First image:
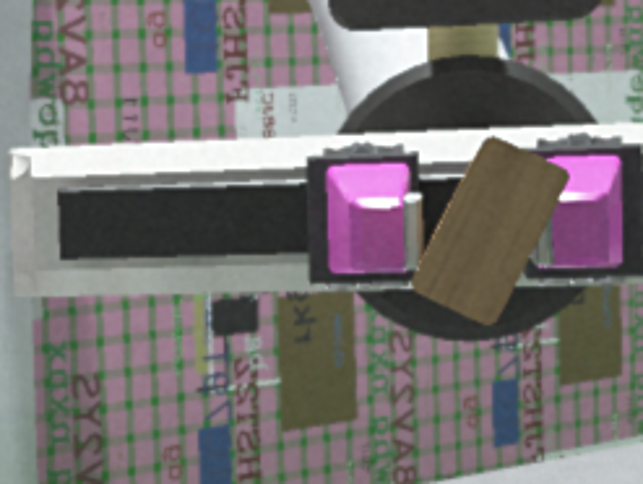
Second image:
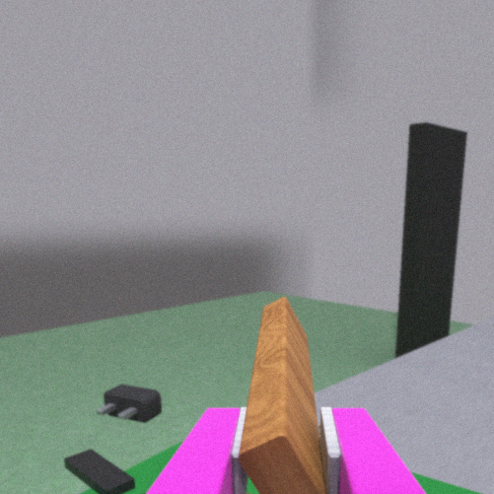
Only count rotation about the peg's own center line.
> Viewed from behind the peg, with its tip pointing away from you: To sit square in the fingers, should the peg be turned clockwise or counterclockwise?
Clockwise
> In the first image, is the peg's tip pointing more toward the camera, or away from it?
Toward
